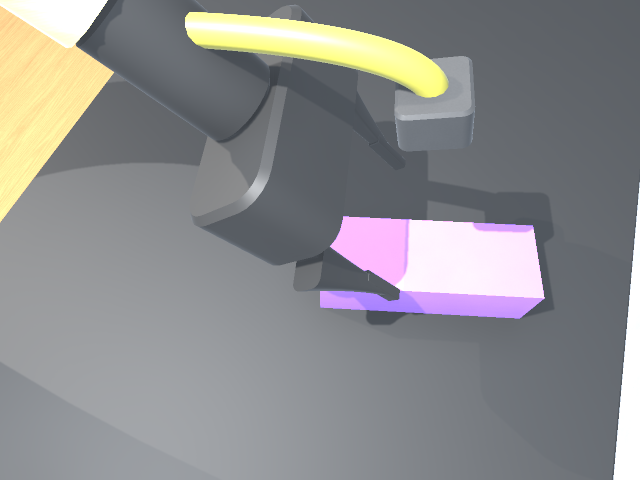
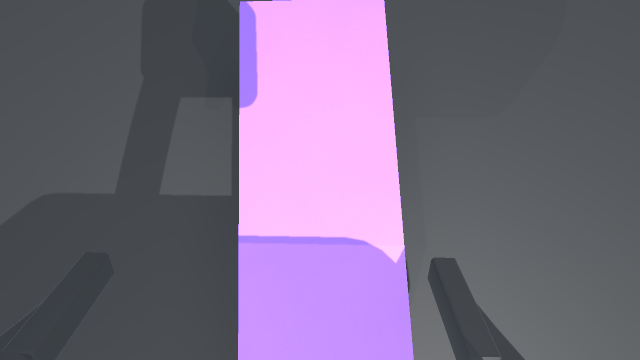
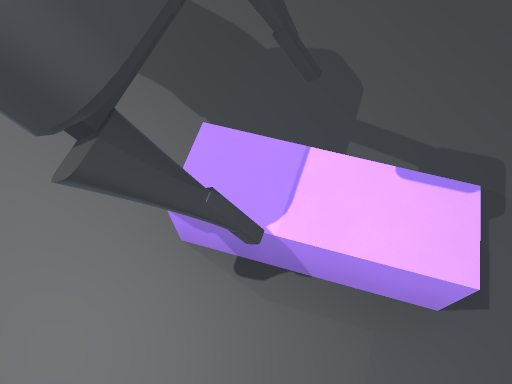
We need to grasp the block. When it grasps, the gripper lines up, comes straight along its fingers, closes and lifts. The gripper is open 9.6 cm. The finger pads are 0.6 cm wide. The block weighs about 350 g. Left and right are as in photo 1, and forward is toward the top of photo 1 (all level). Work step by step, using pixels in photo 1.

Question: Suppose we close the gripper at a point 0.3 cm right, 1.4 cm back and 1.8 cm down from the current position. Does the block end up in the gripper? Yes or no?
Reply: Open fingertips: (396, 318) and (402, 197)
Their height above the table: 4.0 cm
Way in: clear.
The fingers overlap it by 1.0 cm from their tips.
Width at the pads: 5.6 cm
Once gripped, the pads press on it head-on.
Weight: about 350 g
Center of mass: (423, 267)
The pads can hold that.
Answer: Yes
